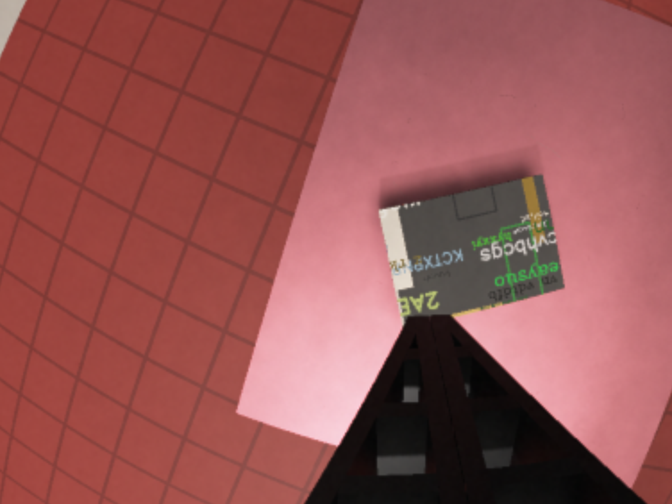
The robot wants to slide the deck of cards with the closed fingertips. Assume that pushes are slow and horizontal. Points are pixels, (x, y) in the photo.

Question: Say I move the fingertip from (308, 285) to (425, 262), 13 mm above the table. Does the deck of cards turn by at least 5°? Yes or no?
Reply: No
